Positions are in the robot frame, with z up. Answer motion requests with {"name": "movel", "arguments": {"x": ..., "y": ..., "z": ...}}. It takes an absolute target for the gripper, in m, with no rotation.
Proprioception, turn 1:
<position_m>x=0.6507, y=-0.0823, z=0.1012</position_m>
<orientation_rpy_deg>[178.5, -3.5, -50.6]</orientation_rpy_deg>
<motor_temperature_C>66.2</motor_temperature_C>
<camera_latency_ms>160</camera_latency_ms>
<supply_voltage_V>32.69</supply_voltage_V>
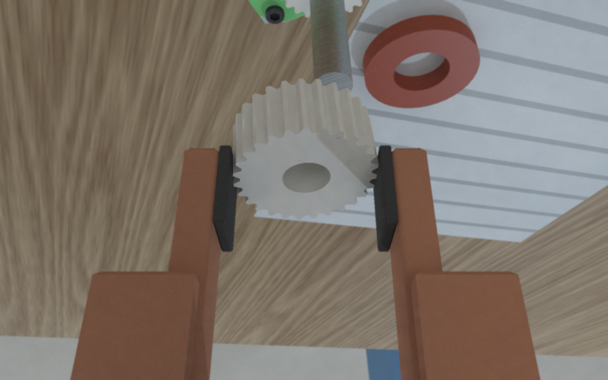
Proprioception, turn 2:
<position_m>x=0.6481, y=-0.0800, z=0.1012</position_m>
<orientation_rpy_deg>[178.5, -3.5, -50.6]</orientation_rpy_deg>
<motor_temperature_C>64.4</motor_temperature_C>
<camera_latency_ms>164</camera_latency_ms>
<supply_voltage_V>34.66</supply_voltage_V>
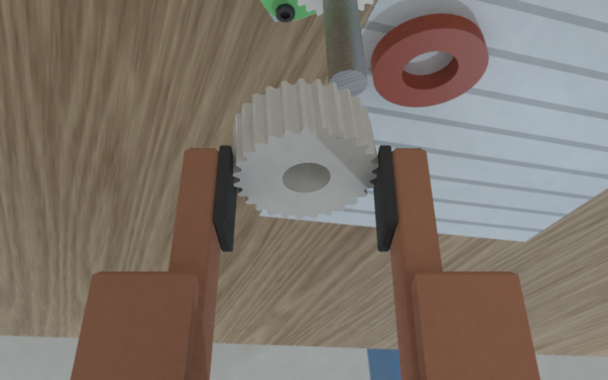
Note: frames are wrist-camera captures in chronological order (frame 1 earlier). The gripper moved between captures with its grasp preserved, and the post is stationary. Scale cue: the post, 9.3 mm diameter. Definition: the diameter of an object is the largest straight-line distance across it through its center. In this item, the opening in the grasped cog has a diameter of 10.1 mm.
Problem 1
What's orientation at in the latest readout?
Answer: [178.5, -3.5, -50.6]
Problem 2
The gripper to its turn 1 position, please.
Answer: {"name": "movel", "arguments": {"x": 0.6507, "y": -0.0823, "z": 0.1012}}
